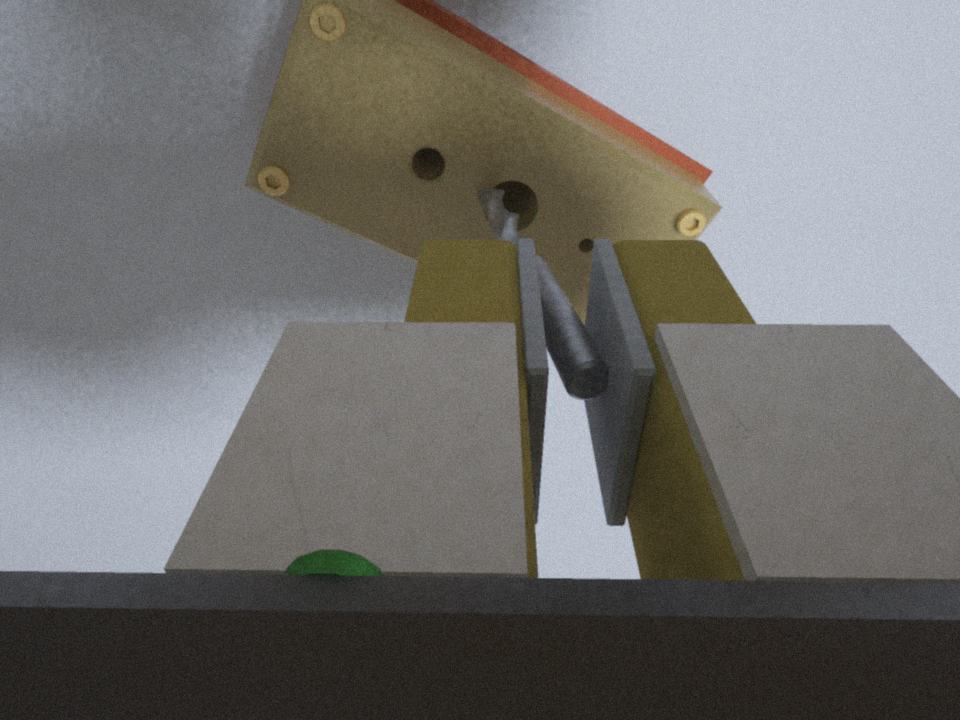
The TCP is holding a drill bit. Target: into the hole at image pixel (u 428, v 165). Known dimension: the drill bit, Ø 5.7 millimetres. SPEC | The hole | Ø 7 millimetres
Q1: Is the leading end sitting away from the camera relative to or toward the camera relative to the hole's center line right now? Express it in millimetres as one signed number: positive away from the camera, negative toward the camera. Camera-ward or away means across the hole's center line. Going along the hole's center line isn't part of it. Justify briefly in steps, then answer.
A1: Leading end at (490, 193), hole at (428, 165)
Gap along the axis ≈ 1.9 mm
Pushed straight in, it lands at (489, 190)
Its miss has a component of 23.4 px away from the camera
Scale that way ≈ 4.67 px/mm
Offset = 23.4 / 4.67 = 5.0 mm
So: 5.0
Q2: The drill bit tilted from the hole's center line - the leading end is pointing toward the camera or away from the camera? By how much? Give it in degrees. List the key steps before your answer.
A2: Leading end at (490, 193)
50 mm back along its center line: (548, 305)
If it were straight, that would be at (502, 326)
The difference has a component of 20.2 px toward the camera
At about 5.9 px/mm, that's 20.2 / 5.9 = 3.4 mm
Its back end leans asin(3.4 / 50) = 4° that way, so its leading end points away from the camera
So: away, 4°
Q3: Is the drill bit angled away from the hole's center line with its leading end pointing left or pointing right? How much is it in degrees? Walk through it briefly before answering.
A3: Leading end at (490, 193)
50 mm back along its center line: (548, 305)
If it were straight, that would be at (502, 326)
The difference has a component of 44.7 px right
At about 6.95 px/mm, that's 44.7 / 6.95 = 6.4 mm
Its back end leans asin(6.4 / 50) = 7° that way, so its leading end points left
So: left, 7°
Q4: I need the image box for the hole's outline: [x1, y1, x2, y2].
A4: [411, 148, 445, 182]
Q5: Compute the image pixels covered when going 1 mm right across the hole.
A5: 4.9
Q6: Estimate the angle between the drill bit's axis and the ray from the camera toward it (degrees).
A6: 20°
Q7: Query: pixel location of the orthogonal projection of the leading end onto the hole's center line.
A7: (427, 168)
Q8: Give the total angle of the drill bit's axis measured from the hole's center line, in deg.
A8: 8°
